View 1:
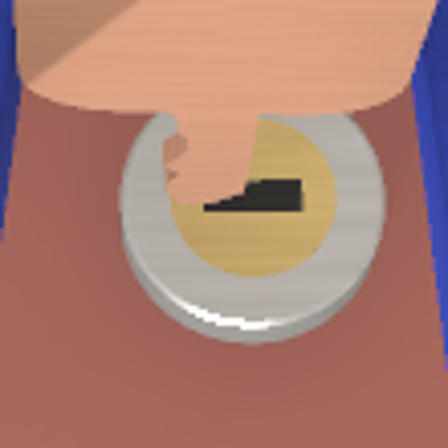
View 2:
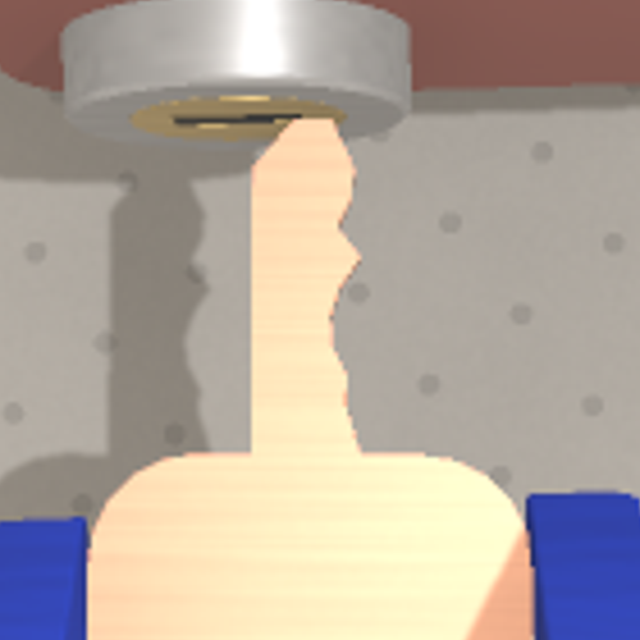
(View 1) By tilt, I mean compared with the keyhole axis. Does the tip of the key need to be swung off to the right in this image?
Yes.
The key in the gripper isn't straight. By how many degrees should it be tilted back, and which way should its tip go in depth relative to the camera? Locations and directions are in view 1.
2°, tip away from the camera
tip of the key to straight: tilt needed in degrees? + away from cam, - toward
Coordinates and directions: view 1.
+2°
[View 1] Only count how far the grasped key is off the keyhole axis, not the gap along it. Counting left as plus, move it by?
-4.6 mm
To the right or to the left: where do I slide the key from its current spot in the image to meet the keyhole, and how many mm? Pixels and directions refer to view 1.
To the right, 4.6 mm
